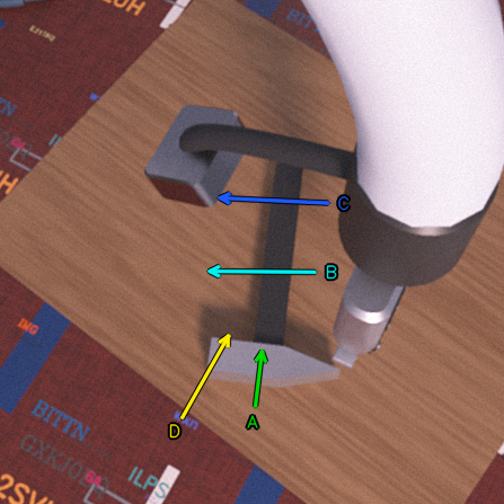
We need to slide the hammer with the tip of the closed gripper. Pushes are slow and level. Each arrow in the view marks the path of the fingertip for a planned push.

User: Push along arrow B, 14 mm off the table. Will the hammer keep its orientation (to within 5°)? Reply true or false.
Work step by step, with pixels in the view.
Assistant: The push goes from [314, 272] to [209, 271].
In the view, it goes mostly left.
The center of mass is at [263, 353].
The push's line passes above the center of mass.
Pushing left, above the center of mass, turns it counterclockwise.
Answer: false
